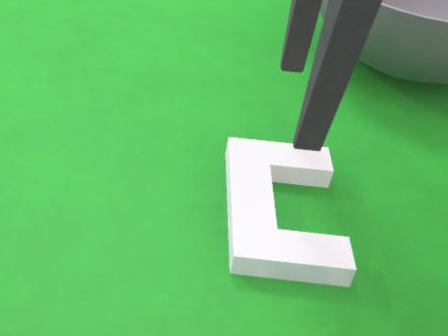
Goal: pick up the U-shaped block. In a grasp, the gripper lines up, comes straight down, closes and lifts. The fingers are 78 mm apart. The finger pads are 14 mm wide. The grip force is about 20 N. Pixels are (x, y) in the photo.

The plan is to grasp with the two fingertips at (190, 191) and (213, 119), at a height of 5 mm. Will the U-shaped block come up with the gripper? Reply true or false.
false
